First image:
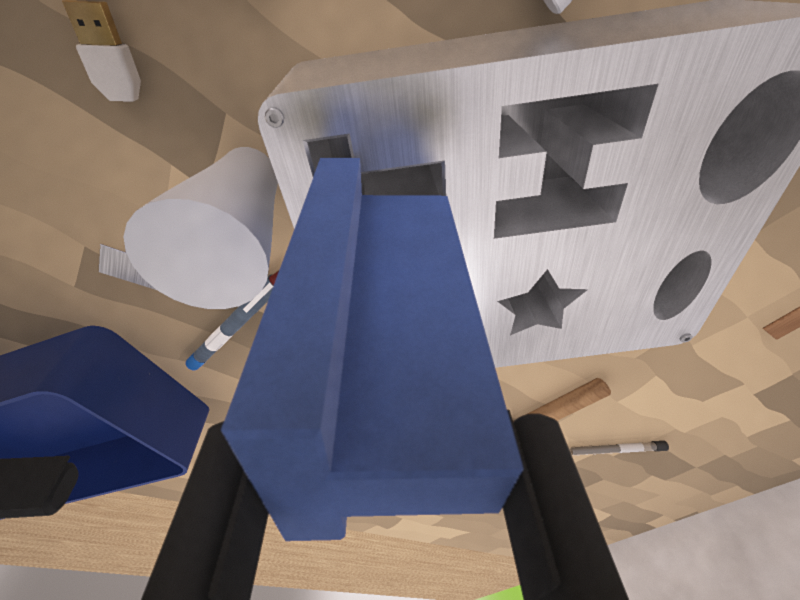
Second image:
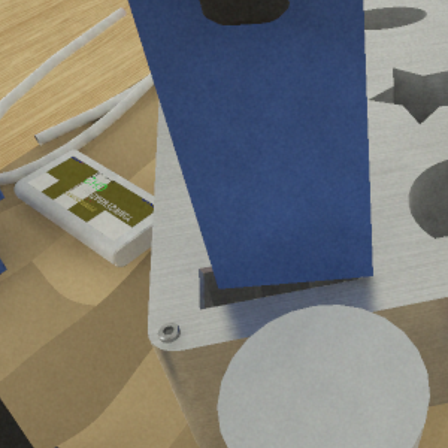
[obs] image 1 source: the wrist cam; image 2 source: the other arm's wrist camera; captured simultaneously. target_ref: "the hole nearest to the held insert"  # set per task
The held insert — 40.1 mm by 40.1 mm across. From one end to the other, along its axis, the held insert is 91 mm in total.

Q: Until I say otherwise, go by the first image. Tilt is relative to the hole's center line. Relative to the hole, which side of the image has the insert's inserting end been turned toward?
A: Right

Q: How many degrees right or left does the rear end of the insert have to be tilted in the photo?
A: 2° right.

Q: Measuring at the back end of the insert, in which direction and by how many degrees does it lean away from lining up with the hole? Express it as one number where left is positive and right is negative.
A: +2°

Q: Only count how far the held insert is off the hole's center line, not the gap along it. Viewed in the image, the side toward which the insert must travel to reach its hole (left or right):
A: Left

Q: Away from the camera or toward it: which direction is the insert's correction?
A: Toward the camera.

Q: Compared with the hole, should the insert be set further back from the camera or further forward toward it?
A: Further forward

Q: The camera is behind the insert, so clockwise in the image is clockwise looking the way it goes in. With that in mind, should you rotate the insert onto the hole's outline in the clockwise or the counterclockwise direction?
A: Rotate it in the counterclockwise direction.

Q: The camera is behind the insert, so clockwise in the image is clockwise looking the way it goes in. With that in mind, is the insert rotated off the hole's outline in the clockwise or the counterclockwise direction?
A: It's rotated off in the clockwise direction.

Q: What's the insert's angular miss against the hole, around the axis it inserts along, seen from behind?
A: 8 degrees clockwise
